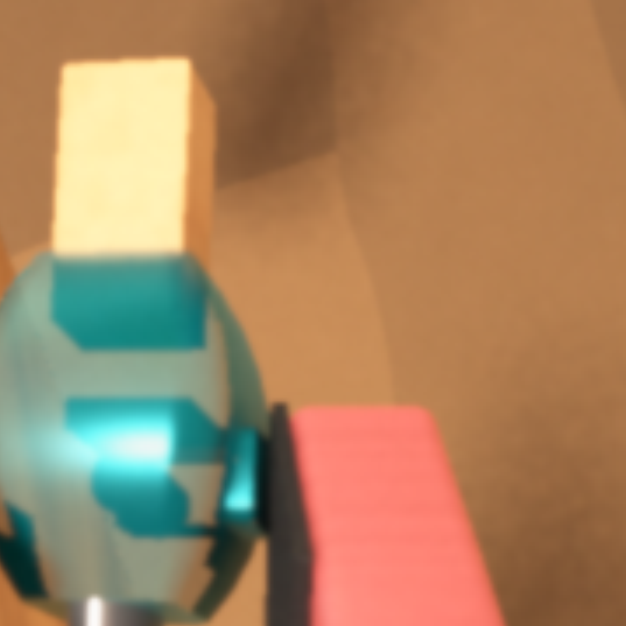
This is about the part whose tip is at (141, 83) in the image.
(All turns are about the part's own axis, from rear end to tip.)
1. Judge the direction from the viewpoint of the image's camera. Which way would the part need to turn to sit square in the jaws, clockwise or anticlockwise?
clockwise

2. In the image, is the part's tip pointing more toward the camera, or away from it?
away
